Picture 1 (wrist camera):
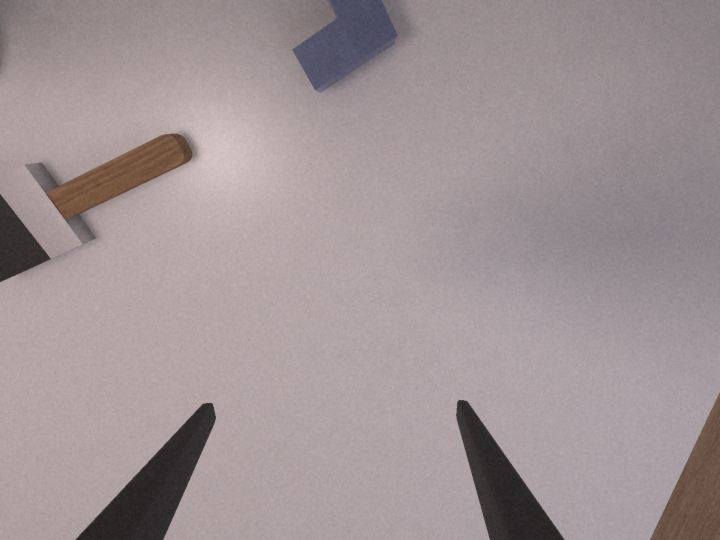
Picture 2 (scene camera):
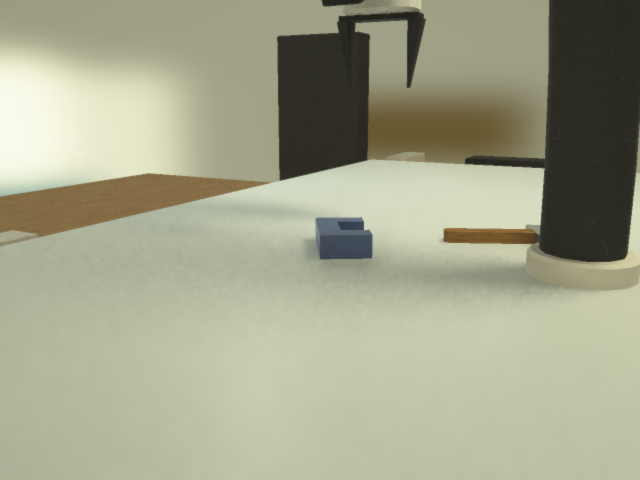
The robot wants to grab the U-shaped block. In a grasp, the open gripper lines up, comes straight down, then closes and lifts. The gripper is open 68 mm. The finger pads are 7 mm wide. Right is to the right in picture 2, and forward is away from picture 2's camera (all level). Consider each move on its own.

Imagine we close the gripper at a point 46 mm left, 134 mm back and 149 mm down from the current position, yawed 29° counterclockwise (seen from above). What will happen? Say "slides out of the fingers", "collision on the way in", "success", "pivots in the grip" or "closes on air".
success

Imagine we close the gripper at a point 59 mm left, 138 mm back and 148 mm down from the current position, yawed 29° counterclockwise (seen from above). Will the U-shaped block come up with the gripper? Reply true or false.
true
